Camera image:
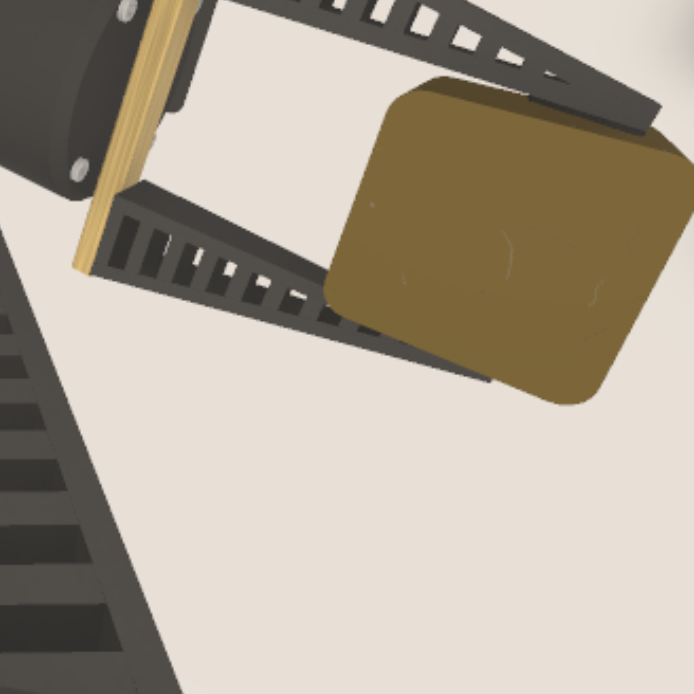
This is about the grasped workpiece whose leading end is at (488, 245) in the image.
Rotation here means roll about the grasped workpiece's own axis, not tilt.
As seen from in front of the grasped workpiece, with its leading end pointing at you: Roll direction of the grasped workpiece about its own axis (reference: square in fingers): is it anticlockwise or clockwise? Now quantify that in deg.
Anticlockwise, 4.8°

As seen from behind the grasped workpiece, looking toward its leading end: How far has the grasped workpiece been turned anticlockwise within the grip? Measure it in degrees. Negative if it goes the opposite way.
-4.8

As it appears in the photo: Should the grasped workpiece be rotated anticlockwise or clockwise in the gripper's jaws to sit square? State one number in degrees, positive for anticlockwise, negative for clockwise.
-4.8

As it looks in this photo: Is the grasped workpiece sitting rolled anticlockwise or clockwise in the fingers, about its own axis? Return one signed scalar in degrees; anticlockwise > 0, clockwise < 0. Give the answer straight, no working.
4.8
